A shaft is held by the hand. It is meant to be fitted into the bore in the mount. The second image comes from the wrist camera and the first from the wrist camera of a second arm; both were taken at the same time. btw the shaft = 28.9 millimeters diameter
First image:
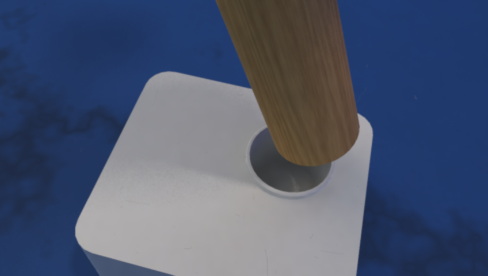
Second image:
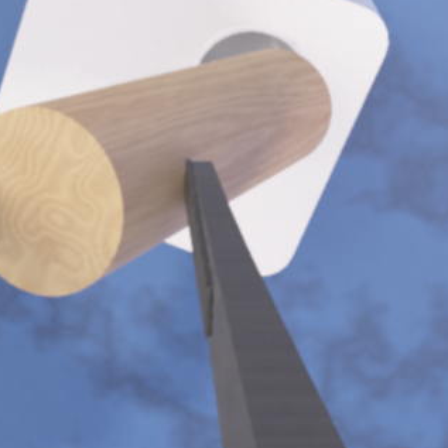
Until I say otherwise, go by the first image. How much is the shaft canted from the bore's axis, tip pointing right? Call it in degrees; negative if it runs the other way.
20
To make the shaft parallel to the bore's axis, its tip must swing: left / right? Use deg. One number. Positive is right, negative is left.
-20
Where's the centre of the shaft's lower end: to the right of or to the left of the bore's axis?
Right
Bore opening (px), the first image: (290, 155)
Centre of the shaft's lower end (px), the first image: (315, 130)
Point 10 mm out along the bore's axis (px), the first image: (294, 140)
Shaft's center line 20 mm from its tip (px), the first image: (303, 89)
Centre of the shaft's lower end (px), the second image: (274, 107)
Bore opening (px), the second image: (250, 87)
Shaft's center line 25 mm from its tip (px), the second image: (237, 122)
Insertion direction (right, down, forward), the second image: [0.16, -0.32, 0.93]
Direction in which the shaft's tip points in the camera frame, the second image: [0.47, -0.18, 0.87]
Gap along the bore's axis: 16.1 mm
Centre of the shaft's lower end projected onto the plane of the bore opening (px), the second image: (275, 90)
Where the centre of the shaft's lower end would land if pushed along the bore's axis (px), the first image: (308, 156)
